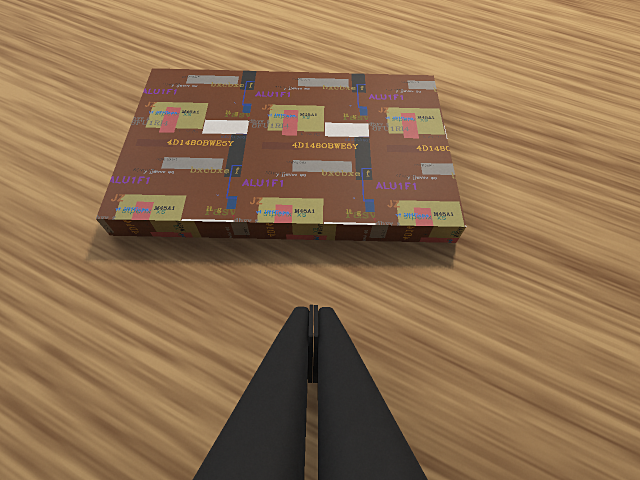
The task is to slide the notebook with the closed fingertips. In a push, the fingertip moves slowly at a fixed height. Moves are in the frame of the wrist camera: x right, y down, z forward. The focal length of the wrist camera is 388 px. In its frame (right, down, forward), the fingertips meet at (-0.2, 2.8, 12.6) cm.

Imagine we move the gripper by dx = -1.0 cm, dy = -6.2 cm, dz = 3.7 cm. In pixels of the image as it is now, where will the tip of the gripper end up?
(291, 159)

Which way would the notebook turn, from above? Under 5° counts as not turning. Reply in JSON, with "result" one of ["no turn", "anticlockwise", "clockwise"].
{"result": "no turn"}
